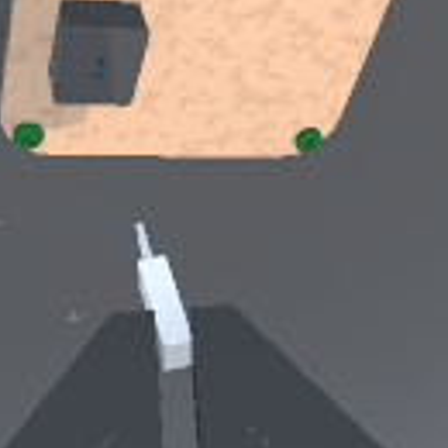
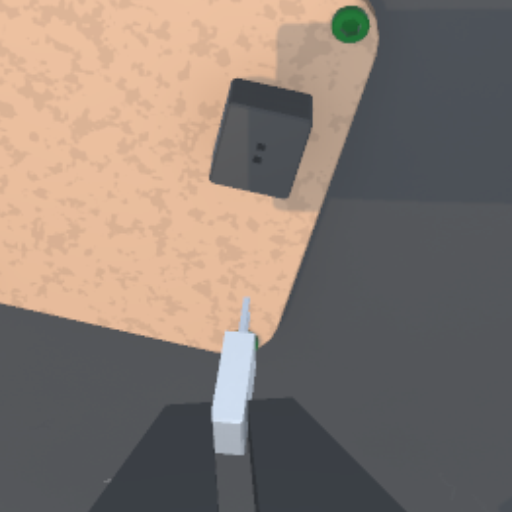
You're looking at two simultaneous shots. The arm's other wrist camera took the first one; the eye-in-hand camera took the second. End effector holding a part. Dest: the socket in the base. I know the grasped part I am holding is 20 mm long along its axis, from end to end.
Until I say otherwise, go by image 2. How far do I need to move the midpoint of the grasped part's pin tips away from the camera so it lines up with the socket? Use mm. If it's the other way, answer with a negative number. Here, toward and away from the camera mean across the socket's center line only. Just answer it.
0.0

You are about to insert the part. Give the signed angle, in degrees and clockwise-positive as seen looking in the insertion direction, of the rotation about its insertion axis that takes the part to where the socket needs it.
+14°

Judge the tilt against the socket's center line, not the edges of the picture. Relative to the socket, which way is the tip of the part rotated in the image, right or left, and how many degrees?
Right, 3 degrees

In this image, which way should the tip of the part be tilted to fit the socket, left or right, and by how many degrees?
Left, 3 degrees

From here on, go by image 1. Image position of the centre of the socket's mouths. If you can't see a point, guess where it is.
(100, 69)

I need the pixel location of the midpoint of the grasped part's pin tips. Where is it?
(139, 231)

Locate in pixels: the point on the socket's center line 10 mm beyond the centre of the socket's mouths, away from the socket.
(110, 110)

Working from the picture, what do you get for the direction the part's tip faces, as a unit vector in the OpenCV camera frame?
[-0.20, -0.61, 0.77]

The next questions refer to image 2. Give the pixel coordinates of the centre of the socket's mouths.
(259, 153)

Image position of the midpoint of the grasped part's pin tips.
(247, 306)

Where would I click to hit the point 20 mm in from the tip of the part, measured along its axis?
(227, 436)

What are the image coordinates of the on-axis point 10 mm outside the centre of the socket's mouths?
(255, 192)

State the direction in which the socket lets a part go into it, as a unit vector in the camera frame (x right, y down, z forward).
[0.14, -0.57, 0.81]

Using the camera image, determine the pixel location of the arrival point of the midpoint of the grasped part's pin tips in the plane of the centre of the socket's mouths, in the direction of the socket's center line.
(259, 154)

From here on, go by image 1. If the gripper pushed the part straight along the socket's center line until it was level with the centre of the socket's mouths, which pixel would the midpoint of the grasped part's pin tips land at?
(100, 69)
